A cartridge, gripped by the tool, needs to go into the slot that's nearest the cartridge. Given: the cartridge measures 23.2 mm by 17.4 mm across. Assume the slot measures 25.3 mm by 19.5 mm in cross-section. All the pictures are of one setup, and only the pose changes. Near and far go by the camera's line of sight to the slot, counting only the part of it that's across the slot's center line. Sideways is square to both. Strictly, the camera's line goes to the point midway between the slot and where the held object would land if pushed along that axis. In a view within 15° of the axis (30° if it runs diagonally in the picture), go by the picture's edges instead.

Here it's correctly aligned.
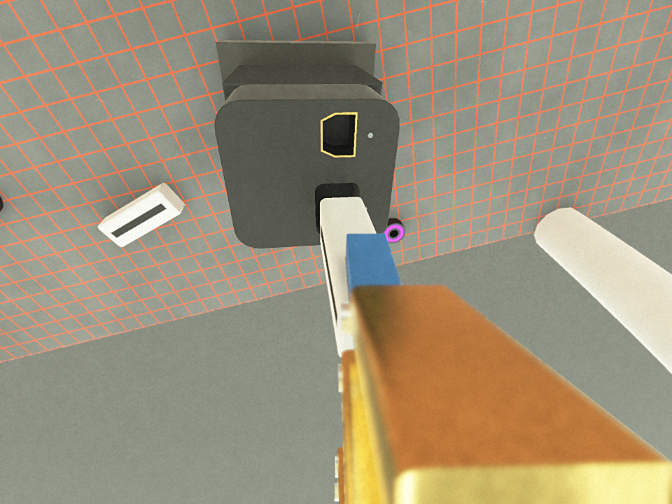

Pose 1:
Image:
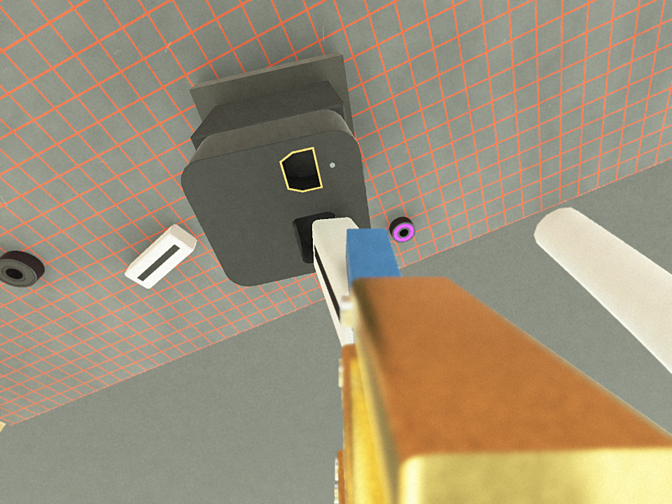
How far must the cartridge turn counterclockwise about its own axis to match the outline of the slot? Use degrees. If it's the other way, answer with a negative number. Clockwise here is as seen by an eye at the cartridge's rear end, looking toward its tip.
11

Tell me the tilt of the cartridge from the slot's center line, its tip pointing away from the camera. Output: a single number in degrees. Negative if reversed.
11

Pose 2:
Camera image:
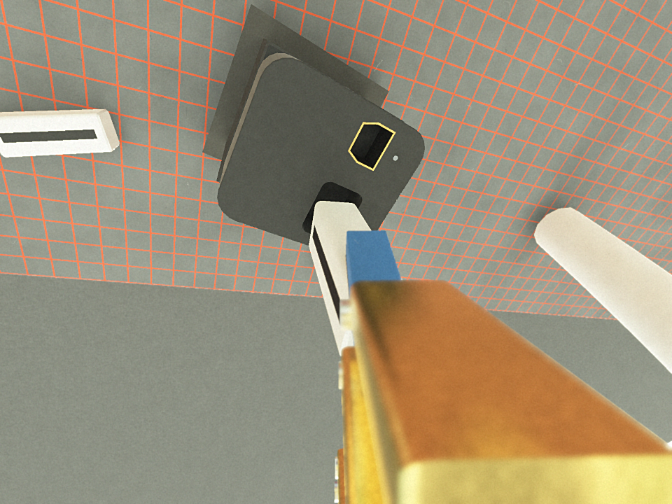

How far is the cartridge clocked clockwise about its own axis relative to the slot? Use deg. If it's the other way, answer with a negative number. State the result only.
-18

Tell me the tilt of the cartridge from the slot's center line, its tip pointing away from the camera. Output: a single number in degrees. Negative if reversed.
0

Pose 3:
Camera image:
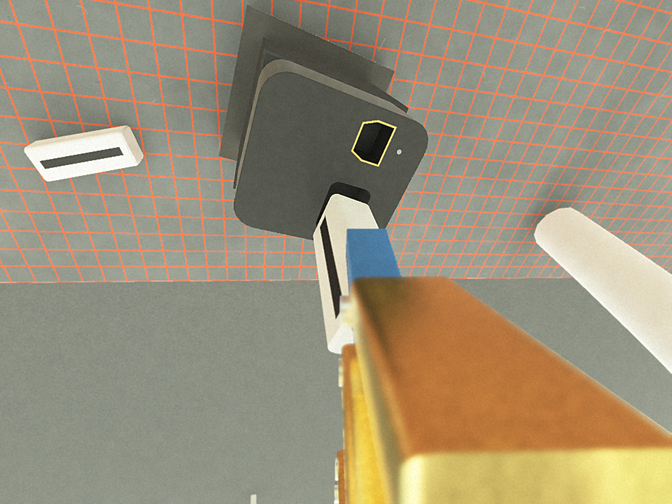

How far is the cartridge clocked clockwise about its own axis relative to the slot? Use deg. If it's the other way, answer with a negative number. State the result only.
3

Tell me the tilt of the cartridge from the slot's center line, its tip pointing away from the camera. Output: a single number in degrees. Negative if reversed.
2

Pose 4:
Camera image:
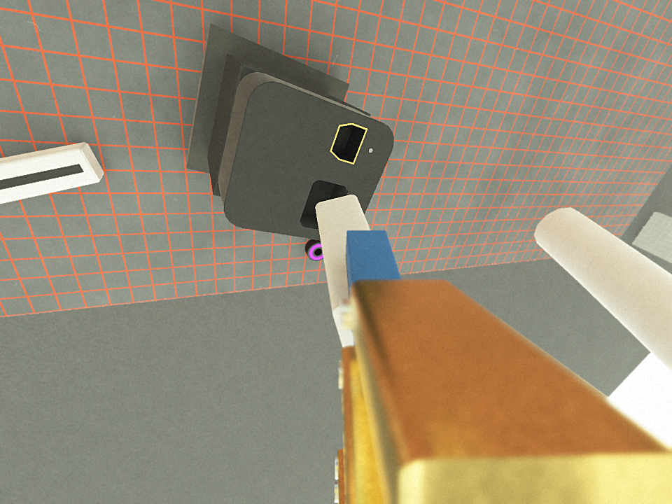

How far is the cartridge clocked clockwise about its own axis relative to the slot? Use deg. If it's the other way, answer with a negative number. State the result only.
-34

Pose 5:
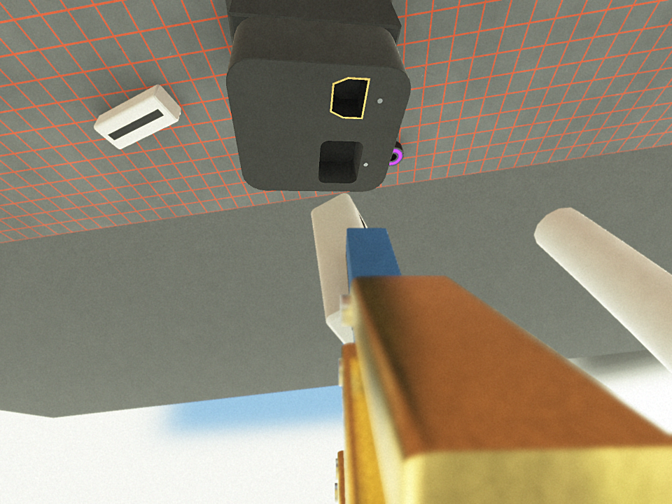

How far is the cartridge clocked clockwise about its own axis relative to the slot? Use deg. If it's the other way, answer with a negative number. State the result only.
-31

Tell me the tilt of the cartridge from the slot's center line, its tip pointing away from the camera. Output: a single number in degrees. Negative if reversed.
20
